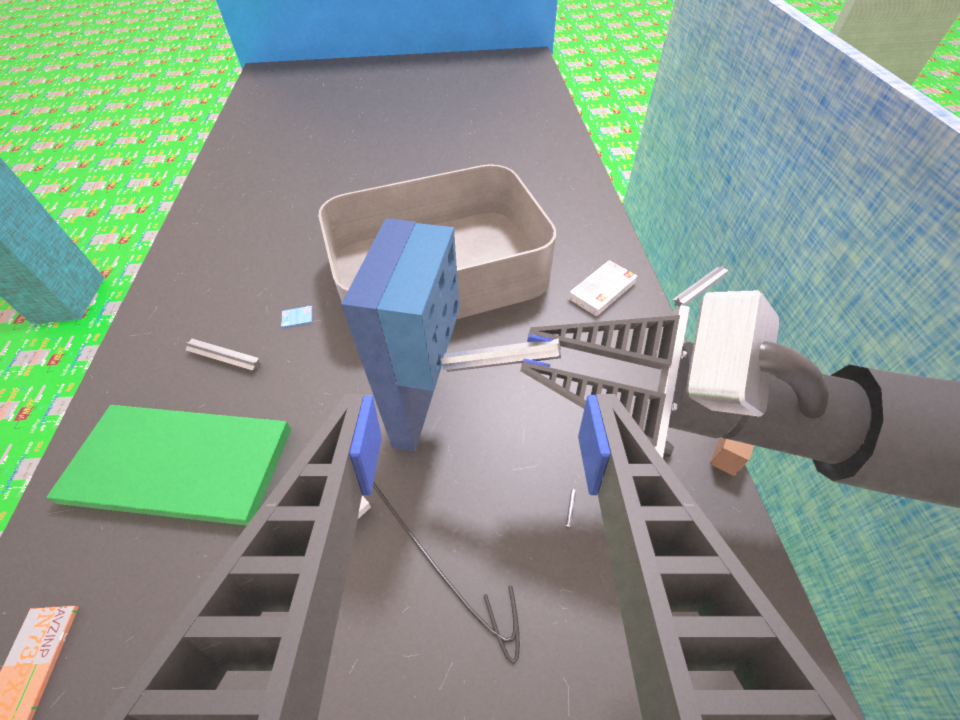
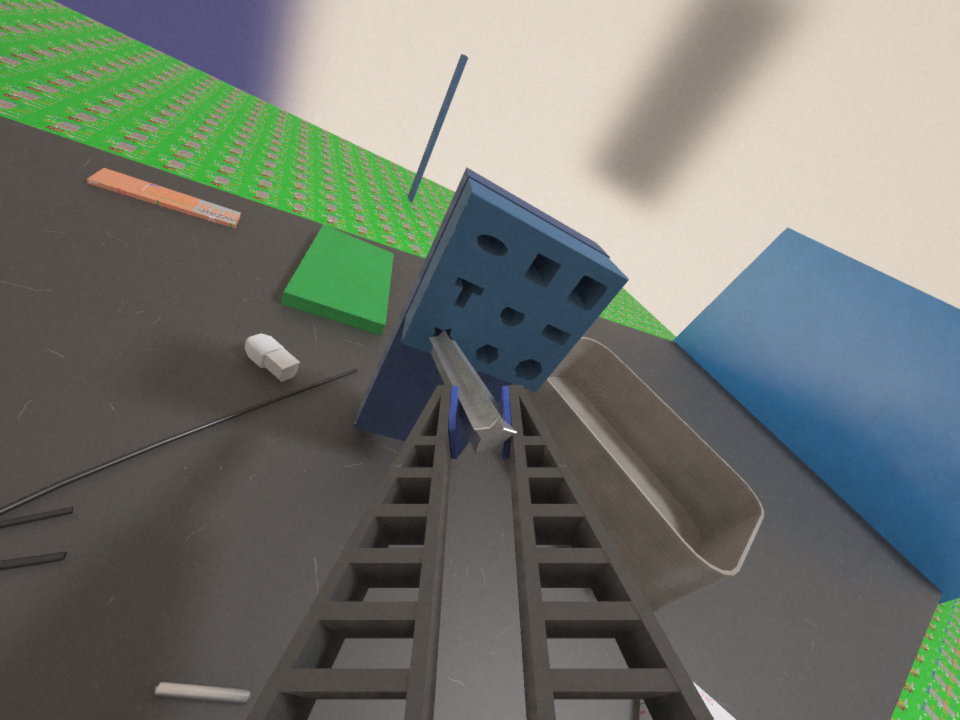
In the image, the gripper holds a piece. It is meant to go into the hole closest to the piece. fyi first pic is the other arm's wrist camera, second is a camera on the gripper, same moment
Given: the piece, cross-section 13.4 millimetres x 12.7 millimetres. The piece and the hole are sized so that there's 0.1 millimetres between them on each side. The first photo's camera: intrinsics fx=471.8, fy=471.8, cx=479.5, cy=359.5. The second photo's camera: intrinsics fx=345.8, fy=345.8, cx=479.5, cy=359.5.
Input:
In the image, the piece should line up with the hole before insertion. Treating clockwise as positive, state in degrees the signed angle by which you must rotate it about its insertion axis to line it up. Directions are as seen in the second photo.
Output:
+28°
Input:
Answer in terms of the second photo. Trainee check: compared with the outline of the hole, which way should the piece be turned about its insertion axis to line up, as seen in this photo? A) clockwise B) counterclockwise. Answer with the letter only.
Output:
A
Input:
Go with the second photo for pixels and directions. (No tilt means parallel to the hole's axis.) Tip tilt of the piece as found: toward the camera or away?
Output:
As found, the tip is tilted 16° away from the camera.
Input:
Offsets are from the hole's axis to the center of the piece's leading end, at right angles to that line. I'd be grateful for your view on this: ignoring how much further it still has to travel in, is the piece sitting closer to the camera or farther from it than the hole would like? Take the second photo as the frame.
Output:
farther
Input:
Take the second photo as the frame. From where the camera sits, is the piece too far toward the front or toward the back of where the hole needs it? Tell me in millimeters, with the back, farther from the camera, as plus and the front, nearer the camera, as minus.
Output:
+1.0 mm
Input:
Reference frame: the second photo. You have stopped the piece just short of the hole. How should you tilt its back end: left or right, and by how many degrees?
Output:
Left, 11°
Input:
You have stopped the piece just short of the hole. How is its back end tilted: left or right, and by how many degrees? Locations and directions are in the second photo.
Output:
Right, 11°
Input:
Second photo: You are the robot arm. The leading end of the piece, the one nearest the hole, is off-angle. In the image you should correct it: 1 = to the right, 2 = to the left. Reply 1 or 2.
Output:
1
